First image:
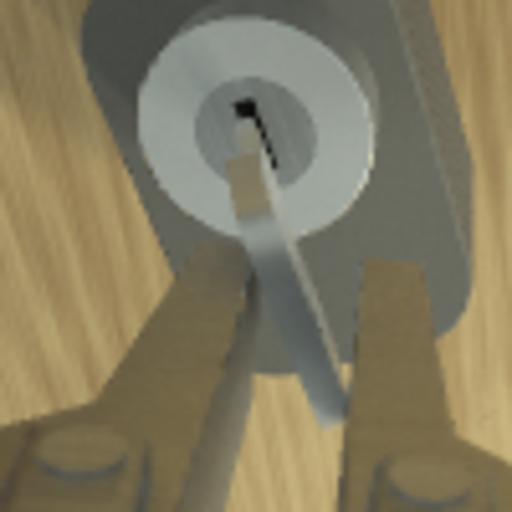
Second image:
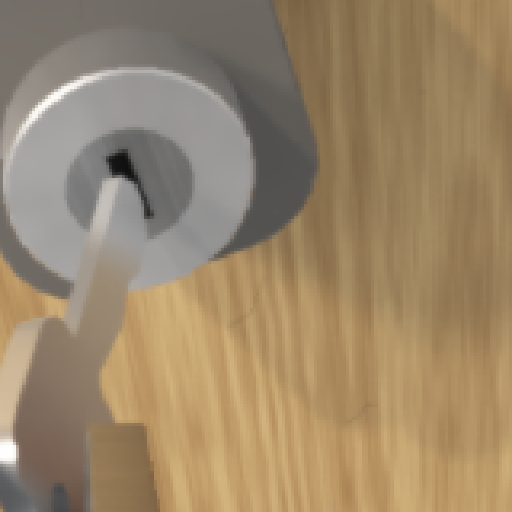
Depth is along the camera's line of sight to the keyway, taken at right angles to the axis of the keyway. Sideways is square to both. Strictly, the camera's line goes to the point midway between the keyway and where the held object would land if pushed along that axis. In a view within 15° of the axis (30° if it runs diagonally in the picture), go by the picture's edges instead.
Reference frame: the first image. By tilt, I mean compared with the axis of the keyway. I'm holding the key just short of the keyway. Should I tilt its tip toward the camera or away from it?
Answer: Toward the camera.
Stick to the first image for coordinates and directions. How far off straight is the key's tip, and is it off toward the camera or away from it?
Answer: 9°, away from the camera
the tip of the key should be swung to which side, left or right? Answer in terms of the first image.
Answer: right
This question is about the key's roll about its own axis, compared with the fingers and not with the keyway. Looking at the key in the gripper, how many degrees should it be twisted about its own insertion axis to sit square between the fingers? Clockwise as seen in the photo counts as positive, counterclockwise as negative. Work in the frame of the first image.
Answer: 23°
